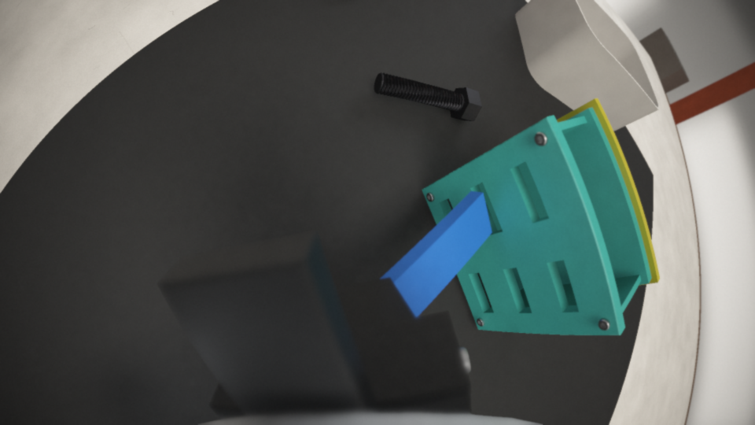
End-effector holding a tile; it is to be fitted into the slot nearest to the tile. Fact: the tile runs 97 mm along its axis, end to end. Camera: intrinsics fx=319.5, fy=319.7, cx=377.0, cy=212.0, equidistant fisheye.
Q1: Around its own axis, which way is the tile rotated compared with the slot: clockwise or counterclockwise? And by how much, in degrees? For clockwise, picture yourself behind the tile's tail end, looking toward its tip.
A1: 27° clockwise
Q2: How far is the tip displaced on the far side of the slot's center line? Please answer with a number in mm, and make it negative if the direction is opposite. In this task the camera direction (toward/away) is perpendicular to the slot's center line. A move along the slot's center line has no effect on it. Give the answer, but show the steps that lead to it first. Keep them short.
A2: Tip at (482, 211), slot at (486, 209)
Gap along the axis ≈ 4.5 mm
Pushed straight in, it lands at (489, 208)
Its miss has a component of 3.0 px closer to the camera
Scale that way ≈ 1.71 px/mm
Offset = 3.0 / 1.71 = 1.8 mm
=> -1.8
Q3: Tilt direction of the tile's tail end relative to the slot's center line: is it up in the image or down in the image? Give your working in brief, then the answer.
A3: Tip at (482, 211)
30 mm back along its center line: (437, 260)
If it were straight, that would be at (425, 239)
The difference has a component of 24.2 px down in the image
At about 2.89 px/mm, that's 24.2 / 2.89 = 8.4 mm
Its tail end leans asin(8.4 / 30) = 16° that way, so its tip points up in the image
=> Down
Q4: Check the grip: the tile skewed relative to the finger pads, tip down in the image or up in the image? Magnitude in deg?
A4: 12° up
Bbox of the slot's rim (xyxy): [470, 182, 502, 235]
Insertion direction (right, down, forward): [0.84, -0.31, 0.45]
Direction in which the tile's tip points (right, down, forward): [0.69, -0.56, 0.45]
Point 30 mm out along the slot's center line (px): (432, 235)
